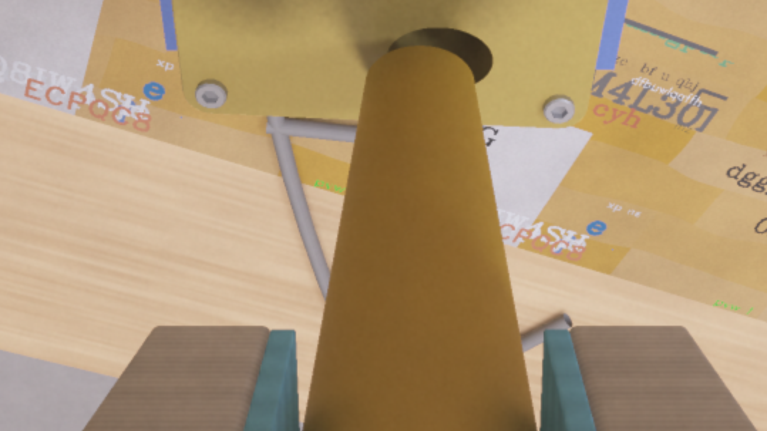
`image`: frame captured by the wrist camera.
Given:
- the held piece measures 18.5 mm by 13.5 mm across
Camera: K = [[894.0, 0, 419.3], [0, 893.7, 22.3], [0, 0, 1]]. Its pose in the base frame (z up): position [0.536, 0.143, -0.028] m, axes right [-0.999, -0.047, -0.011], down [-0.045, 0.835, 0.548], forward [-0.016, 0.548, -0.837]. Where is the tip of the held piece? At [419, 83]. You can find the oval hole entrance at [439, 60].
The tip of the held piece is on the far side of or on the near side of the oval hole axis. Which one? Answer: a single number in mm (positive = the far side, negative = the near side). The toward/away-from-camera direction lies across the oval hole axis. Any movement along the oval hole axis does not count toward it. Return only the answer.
0
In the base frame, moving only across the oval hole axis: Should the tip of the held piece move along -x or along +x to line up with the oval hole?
-x
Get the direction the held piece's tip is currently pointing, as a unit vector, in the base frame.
[0.00, 0.31, -0.95]
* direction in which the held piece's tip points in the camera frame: [0.00, -0.26, 0.97]
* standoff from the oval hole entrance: 7 mm
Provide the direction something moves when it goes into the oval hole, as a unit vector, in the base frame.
[0.00, 0.00, -1.00]
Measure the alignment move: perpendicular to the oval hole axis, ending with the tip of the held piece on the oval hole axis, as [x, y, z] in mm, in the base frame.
[-3.4, 0.1, 0.0]
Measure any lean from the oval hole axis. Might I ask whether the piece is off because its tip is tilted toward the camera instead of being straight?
No
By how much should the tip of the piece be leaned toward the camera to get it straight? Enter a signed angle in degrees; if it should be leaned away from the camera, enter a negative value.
18.0°
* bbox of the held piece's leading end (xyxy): [365, 45, 473, 120]
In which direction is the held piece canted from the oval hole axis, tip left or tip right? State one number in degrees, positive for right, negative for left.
-0.7
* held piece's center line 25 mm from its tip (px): [419, 141]
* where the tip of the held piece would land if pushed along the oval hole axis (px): [420, 58]
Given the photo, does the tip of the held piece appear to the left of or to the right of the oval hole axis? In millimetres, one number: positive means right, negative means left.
-3
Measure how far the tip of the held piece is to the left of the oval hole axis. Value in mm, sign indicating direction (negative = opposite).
3
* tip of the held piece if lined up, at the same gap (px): [440, 85]
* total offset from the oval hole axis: 3 mm
